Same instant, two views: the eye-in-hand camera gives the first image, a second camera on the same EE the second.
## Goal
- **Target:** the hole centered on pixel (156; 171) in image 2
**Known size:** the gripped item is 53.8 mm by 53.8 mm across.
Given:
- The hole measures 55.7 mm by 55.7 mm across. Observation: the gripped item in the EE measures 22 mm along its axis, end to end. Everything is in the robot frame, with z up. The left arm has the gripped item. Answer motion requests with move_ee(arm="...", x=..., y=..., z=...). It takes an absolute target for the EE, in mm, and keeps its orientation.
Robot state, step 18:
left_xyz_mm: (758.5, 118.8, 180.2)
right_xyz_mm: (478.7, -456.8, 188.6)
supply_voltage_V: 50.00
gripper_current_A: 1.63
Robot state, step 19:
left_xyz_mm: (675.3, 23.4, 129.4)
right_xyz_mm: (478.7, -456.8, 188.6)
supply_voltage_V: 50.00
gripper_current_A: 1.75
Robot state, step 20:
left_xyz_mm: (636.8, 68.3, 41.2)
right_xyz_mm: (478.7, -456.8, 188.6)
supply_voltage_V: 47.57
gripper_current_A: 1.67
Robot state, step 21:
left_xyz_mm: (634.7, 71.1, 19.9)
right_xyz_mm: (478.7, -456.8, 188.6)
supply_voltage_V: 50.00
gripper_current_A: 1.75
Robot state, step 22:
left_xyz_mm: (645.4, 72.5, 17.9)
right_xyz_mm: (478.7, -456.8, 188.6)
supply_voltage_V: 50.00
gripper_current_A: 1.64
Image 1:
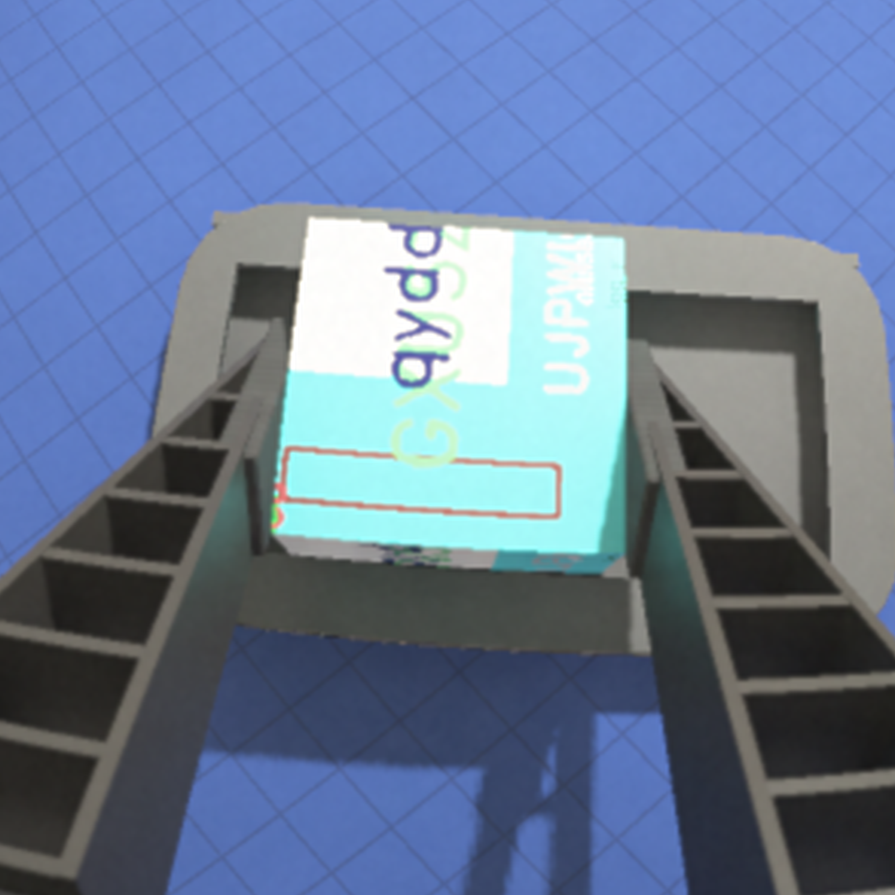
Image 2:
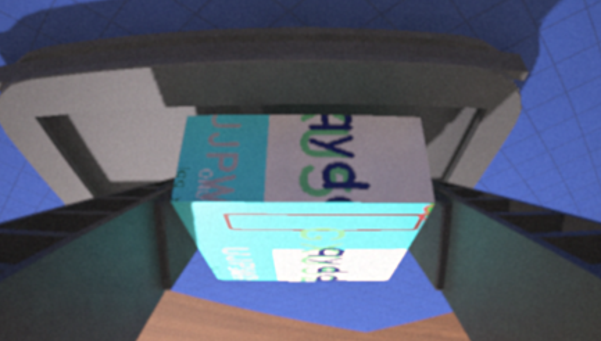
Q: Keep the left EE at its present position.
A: move_ee(arm="left", x=645.4, y=72.5, z=17.9)
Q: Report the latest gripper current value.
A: 1.64 A
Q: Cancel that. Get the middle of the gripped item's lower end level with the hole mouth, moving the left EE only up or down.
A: move_ee(arm="left", x=645.4, y=72.5, z=15.3)
